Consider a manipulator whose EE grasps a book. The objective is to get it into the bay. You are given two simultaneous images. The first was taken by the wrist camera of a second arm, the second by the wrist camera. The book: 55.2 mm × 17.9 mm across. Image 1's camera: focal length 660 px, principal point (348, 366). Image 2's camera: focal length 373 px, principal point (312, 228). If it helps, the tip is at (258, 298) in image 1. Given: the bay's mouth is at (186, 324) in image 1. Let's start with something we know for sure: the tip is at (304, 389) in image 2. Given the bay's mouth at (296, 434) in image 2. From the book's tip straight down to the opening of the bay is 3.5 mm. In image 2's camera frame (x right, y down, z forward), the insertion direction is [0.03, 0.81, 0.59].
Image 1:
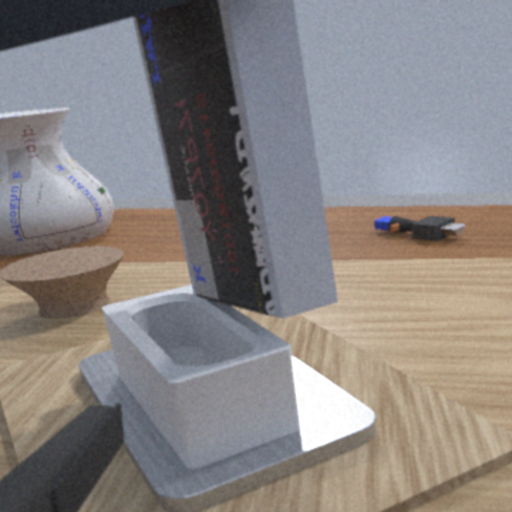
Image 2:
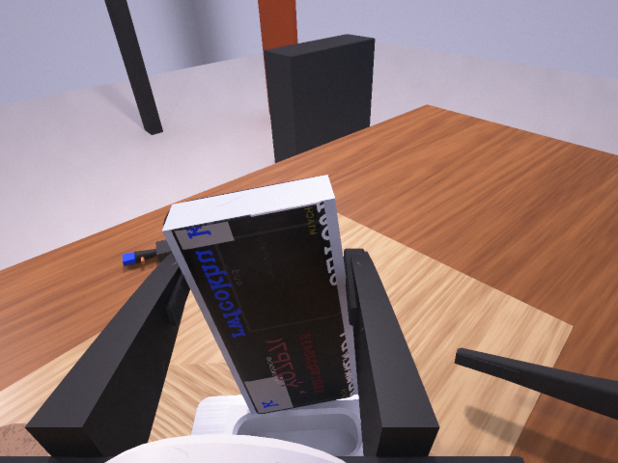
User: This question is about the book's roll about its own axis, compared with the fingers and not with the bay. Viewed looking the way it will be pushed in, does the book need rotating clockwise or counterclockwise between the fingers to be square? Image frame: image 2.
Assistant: clockwise

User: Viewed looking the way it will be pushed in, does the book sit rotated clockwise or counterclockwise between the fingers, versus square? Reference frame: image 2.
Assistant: counterclockwise

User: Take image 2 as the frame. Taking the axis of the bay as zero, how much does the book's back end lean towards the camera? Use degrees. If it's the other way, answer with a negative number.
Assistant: -1

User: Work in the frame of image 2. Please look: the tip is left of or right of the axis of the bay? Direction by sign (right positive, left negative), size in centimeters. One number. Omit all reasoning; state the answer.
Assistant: +0.57

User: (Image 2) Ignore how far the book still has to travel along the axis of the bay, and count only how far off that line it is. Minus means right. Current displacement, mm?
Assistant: -5.7 mm

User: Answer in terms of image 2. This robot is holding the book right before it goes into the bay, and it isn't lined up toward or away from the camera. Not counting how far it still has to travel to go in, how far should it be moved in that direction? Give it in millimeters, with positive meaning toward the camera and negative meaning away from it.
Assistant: +19.4 mm

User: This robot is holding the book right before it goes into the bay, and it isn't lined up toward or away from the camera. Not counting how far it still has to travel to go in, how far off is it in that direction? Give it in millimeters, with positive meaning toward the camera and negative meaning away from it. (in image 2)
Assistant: -19.4 mm

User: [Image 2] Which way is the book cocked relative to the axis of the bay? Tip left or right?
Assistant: right

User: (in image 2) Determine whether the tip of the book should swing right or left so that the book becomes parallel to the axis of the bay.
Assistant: left

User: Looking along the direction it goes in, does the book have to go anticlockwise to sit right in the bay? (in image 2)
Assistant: No

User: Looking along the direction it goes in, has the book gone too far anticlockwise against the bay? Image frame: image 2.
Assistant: Yes
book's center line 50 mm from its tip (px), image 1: (221, 103)
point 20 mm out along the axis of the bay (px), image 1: (171, 251)
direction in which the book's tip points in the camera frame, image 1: [0.14, 0.94, 0.32]
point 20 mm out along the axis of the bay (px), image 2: (294, 411)
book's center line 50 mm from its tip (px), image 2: (284, 323)
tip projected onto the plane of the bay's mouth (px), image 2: (304, 392)
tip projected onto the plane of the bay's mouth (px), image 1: (259, 310)

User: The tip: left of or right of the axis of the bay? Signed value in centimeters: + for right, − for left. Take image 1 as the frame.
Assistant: +2.01
